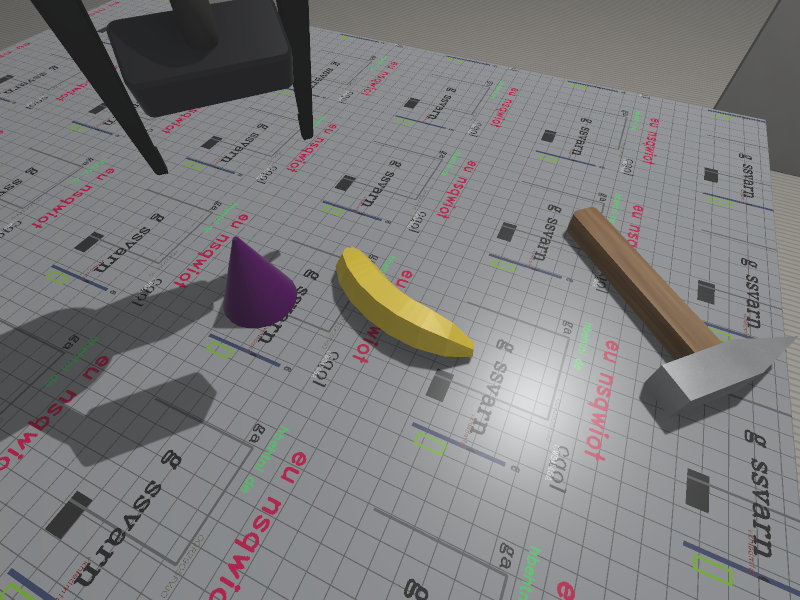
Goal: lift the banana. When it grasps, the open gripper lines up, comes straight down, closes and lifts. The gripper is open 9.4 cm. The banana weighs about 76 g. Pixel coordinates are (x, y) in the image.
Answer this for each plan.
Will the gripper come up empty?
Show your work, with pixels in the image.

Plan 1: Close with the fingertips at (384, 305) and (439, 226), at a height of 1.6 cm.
Way in: a finger hits the banana at (383, 294).
Answer: Yes.
